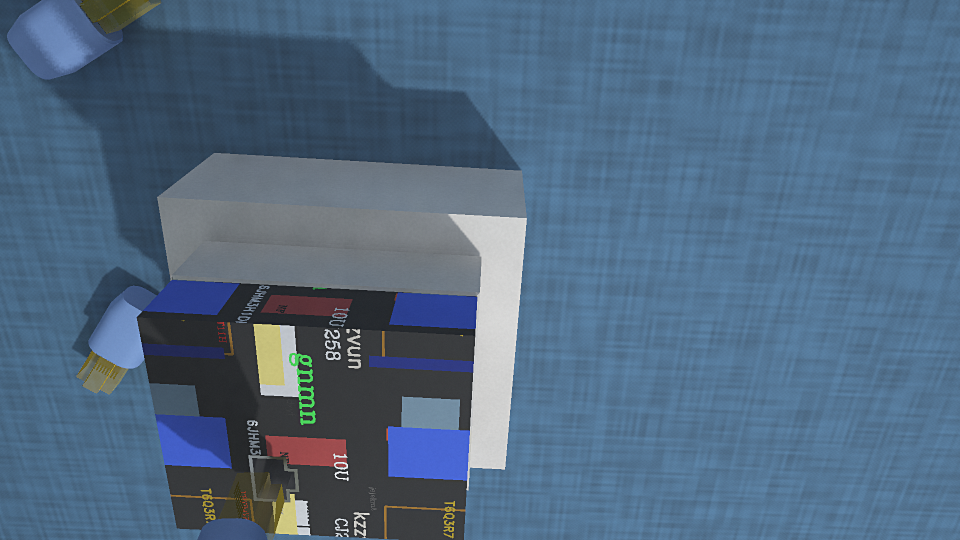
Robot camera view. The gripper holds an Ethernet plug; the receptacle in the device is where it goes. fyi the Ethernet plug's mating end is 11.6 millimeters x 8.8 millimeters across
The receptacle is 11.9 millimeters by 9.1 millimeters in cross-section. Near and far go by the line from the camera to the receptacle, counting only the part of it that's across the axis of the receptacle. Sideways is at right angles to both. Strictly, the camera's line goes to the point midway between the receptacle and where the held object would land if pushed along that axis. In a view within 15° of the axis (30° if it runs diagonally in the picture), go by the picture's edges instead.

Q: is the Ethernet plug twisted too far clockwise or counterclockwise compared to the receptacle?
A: counterclockwise
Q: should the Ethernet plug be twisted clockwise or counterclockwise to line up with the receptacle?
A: clockwise
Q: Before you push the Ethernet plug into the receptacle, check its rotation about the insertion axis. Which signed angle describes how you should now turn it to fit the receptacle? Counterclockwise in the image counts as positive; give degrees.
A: -3°
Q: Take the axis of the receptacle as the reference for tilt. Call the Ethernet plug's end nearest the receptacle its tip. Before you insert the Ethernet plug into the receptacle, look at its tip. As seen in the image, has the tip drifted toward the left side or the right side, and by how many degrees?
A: The left side, 3 degrees
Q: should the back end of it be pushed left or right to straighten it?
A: left
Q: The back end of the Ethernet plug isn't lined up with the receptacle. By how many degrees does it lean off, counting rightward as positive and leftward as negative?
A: +3°
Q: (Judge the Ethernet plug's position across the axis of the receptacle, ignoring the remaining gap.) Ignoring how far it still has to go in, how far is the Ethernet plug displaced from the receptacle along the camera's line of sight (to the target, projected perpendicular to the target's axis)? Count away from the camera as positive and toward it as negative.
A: -3 mm
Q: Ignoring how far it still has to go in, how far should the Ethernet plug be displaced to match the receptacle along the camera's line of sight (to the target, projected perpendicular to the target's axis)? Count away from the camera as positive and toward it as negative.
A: +3 mm
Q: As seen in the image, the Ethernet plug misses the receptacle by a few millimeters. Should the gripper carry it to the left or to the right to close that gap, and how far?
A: To the right, 1 mm
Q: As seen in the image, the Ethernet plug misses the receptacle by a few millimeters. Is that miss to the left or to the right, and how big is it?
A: To the left, 1 mm
